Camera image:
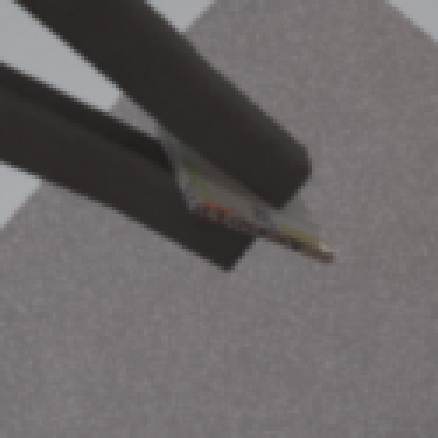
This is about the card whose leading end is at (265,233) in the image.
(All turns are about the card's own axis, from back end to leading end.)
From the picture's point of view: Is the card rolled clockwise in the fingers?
No

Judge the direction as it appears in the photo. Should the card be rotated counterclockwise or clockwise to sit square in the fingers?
Clockwise

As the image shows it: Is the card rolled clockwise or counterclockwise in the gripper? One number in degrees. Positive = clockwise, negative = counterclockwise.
-9

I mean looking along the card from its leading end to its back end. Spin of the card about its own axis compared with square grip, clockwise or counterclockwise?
Counterclockwise
